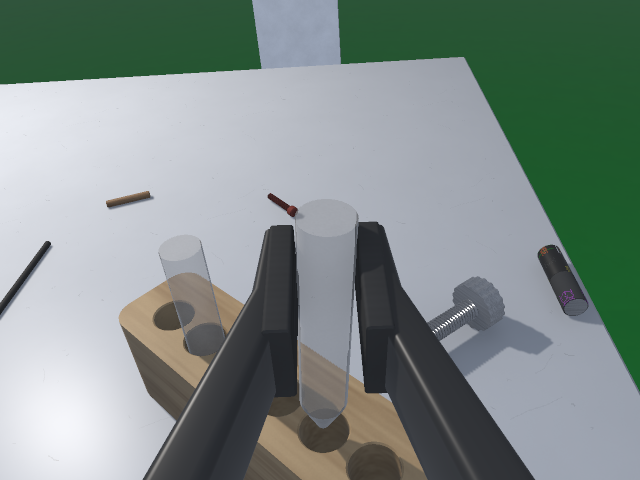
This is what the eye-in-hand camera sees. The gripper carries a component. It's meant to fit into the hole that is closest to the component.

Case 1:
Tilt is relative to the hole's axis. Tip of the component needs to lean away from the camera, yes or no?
No
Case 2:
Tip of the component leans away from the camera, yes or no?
Yes
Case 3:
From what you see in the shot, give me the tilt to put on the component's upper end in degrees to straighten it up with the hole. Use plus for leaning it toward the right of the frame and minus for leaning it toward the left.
-4.4°
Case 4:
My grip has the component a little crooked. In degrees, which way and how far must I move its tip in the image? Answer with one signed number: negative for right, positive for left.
-4.4°
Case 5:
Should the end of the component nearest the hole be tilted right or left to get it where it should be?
right
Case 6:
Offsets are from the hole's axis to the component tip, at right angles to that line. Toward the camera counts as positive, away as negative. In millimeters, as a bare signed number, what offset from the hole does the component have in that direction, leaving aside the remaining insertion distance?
1.0
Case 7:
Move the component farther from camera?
Yes
